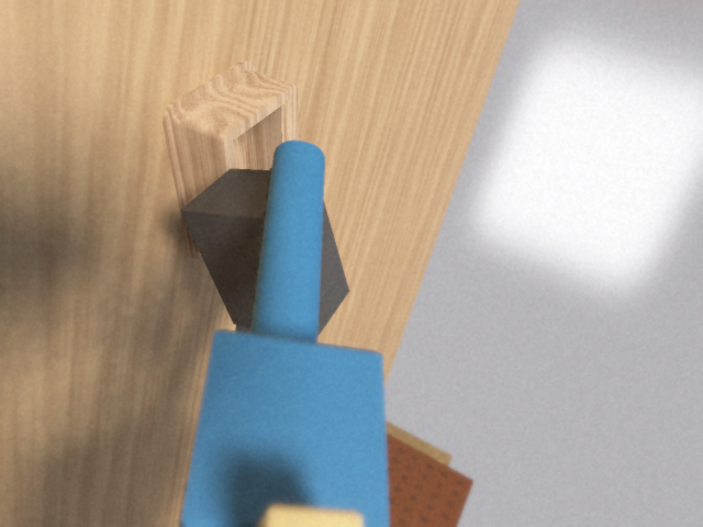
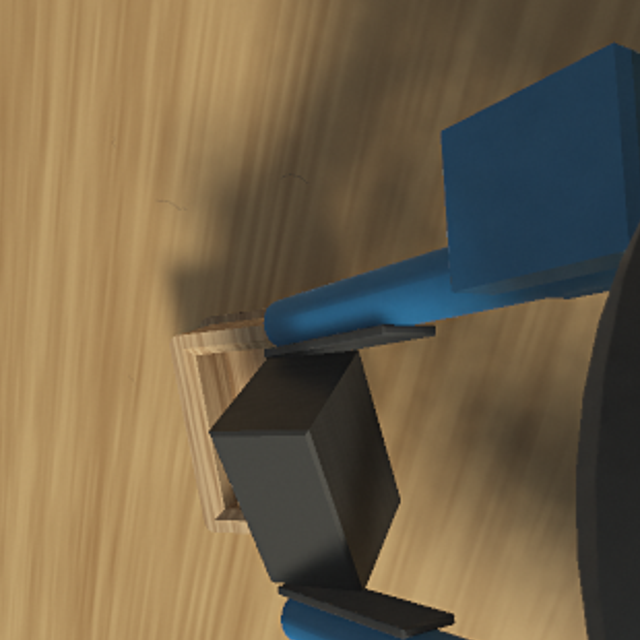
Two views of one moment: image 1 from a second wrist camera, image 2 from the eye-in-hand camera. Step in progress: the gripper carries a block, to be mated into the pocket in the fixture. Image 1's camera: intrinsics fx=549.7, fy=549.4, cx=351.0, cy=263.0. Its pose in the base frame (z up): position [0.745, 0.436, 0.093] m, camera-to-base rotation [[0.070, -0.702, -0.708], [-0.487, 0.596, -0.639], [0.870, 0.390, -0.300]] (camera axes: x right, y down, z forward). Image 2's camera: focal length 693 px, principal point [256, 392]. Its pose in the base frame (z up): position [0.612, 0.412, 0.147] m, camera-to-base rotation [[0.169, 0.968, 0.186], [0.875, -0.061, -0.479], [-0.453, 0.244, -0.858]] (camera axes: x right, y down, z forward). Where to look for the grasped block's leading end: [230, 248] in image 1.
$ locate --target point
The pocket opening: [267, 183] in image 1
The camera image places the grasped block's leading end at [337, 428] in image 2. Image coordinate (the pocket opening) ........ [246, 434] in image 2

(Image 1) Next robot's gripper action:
Swing the block's rear end 14° toward the bottom of the picture and 12° away from the viewer, pivoting on its leading end. Shift the block 19.7 mm toward the top of the picture and 14.8 mm away from the viewer. Then push it straight in.
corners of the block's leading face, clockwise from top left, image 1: [181, 210], [227, 171], [269, 278], [232, 320]
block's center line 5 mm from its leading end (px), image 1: [245, 250]
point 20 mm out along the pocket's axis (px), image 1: [327, 209]
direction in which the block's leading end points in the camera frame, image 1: [-0.87, -0.12, 0.48]
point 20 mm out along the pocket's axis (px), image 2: [199, 464]
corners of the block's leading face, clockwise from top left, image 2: [273, 358], [357, 351], [398, 496], [319, 493]
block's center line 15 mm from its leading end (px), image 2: [309, 475]
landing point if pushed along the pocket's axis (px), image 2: [347, 420]
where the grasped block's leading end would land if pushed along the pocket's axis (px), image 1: [211, 239]
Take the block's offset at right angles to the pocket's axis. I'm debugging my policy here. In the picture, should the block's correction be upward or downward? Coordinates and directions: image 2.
Downward
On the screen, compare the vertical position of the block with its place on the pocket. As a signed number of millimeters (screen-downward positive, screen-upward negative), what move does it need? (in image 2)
+7.0 mm
